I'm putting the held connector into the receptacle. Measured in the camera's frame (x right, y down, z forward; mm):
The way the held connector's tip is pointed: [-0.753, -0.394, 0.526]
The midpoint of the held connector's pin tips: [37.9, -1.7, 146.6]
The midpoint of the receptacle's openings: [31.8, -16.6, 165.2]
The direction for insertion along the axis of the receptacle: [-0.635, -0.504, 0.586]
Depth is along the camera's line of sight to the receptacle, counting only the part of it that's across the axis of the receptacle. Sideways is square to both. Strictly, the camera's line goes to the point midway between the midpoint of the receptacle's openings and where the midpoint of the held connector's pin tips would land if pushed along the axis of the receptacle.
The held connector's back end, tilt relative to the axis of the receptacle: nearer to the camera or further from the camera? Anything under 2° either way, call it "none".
further

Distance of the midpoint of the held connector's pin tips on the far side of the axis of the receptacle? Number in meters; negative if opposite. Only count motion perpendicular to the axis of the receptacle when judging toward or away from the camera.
-0.0083

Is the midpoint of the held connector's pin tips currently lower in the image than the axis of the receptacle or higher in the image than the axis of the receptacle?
lower

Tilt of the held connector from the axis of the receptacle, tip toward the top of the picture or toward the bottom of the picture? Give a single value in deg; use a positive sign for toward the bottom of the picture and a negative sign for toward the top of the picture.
+8
